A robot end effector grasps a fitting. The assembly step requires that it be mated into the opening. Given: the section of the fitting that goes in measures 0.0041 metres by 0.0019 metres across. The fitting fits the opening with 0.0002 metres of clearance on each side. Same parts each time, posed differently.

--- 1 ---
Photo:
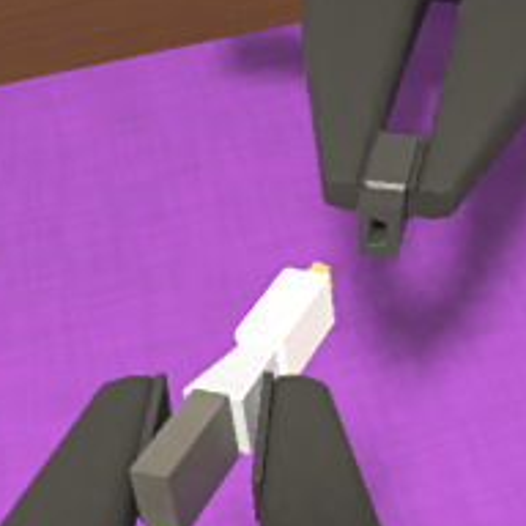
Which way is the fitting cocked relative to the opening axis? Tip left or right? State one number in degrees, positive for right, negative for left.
12

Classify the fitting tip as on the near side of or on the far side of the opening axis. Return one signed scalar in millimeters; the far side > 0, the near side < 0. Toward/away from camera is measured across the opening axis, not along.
-8.2

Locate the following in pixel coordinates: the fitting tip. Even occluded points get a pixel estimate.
(324, 276)

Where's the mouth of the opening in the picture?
(378, 232)

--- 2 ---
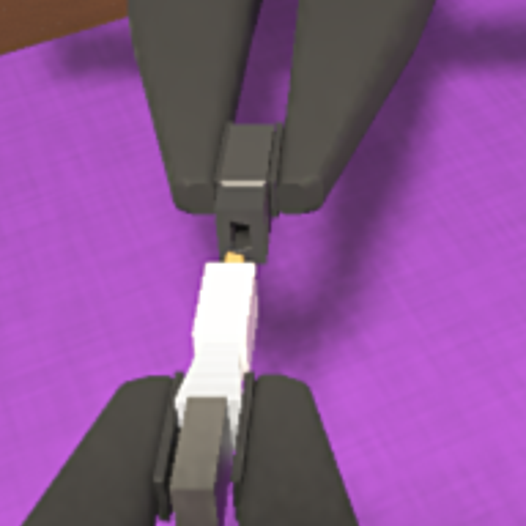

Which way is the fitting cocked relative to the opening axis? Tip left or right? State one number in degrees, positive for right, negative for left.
0

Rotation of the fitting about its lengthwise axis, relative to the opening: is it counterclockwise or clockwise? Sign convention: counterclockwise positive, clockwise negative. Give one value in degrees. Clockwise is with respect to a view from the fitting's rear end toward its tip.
0

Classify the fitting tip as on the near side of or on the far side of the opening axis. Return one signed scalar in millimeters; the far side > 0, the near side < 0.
0.0

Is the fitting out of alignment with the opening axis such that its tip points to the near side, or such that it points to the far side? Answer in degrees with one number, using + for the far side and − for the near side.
0

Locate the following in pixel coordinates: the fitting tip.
(236, 265)

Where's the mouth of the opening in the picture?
(240, 237)
